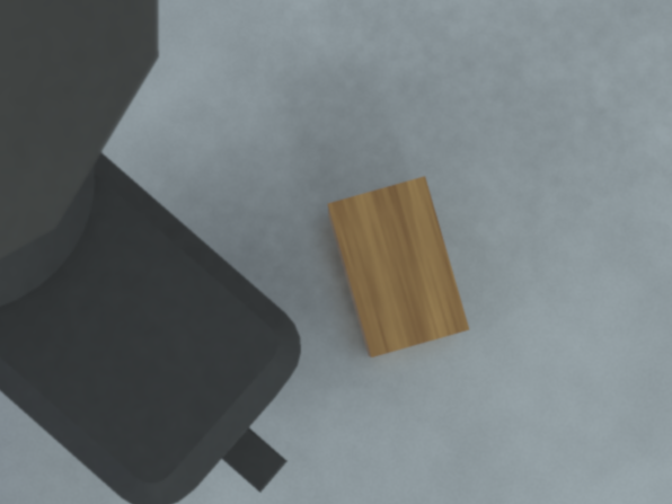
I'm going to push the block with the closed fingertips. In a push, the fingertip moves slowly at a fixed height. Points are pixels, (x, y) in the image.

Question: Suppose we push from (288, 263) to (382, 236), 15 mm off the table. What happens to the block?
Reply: It slides, and turns clockwise by about 45° (seen from above).

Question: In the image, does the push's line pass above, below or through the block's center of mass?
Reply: Above it

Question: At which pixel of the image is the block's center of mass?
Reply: (395, 269)

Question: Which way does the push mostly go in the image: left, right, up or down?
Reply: right
